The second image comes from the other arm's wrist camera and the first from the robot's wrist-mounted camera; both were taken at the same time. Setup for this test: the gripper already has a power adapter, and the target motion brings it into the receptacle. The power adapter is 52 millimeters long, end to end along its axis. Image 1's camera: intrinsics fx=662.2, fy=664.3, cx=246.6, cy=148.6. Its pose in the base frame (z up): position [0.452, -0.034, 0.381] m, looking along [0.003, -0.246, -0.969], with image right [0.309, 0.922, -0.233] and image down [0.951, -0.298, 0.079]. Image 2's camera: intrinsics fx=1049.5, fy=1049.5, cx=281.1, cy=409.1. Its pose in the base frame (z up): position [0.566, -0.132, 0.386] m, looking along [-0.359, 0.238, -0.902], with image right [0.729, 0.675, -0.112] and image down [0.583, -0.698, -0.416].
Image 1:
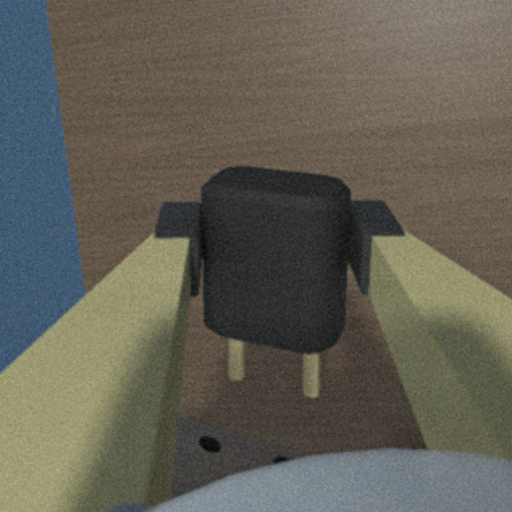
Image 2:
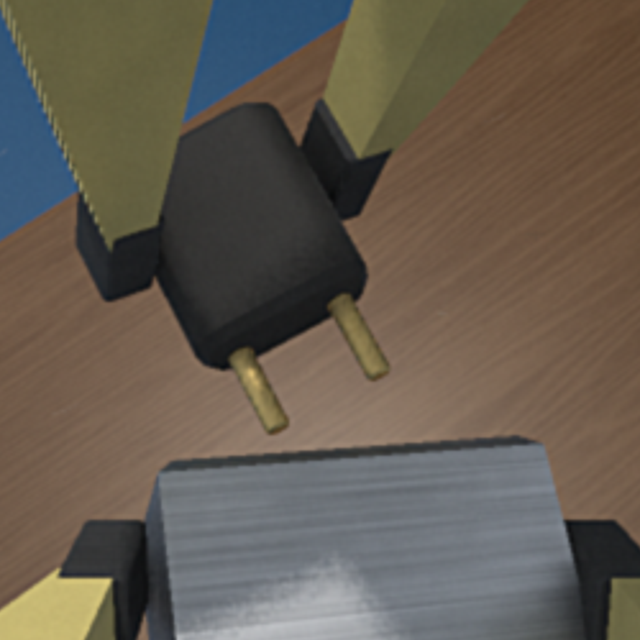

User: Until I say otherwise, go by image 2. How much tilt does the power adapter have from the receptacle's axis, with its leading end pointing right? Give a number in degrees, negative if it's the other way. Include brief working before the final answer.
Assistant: Leading end at [330, 403]
50 mm back along its center line: [199, 161]
If it were straight, that would be at [285, 151]
The difference has a component of 84.3 px left
At about 5.55 px/mm, that's 84.3 / 5.55 = 15.2 mm
Its tail end leans asin(15.2 / 50) = 18° that way, so its leading end points right
Final answer: 18
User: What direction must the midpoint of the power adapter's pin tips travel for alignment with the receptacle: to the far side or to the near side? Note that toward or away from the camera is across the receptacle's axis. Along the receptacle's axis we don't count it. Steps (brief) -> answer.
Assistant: Image 2: leading end at [330, 403], receptacle at [350, 491]
Image 1: leading end at [273, 384], receptacle at [247, 454]
Let g be the gap along the axis, d the offset away from image 2's camera, and s the offset to the right in image 2
s ≈ -0.7 mm
In image 2 it looks 14.9 mm out along the axis: 0.96 g - 0.28 d = 14.9
In image 1 it looks 16.4 mm out along the axis: 0.81 g + 0.59 d - 0.02 s = 16.4
Solving: g = 16.9 mm, d = 4.6 mm
Final answer: near side
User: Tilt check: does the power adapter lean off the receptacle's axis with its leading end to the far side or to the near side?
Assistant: far side
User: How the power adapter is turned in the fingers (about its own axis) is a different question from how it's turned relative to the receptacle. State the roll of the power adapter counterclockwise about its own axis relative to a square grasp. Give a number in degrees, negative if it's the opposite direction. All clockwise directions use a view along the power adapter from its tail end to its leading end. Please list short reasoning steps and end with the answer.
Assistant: Across its leading end, its midline runs from [268, 436] to [392, 370]
Square in the fingers, that would run from [269, 428] to [388, 378]
So it's rolled about 22° clockwise
Final answer: -22
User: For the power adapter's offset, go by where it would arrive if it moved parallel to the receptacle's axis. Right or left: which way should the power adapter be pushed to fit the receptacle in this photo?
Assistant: It should be pushed to the right.
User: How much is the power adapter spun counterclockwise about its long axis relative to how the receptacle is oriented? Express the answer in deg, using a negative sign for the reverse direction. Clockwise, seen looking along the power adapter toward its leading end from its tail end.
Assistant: -22
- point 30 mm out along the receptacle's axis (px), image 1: [290, 348]
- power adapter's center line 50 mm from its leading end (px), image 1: [275, 188]
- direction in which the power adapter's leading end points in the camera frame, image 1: [0.00, 0.96, 0.27]
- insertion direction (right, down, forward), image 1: [-0.32, 0.92, 0.23]
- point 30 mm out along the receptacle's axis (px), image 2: [319, 319]
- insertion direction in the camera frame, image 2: [0.15, 0.92, -0.36]
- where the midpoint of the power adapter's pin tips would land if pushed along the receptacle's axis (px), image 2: [347, 500]
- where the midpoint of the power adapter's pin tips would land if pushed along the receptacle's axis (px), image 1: [250, 441]
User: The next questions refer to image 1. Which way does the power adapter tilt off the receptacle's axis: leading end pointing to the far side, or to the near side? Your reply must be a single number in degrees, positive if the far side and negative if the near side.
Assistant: 6
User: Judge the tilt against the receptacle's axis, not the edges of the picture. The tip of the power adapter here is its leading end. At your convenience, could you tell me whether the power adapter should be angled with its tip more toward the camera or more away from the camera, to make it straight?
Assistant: Toward
